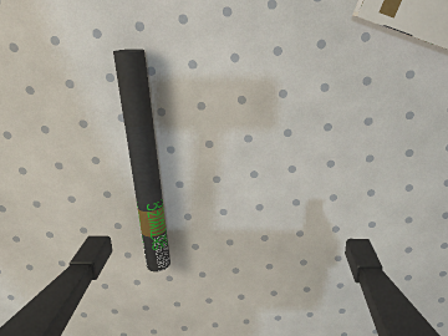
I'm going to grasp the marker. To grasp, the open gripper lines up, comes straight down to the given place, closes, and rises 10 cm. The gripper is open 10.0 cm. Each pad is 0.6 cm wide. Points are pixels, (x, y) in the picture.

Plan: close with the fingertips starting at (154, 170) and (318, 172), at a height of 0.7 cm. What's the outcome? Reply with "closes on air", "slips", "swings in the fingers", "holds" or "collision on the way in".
collision on the way in
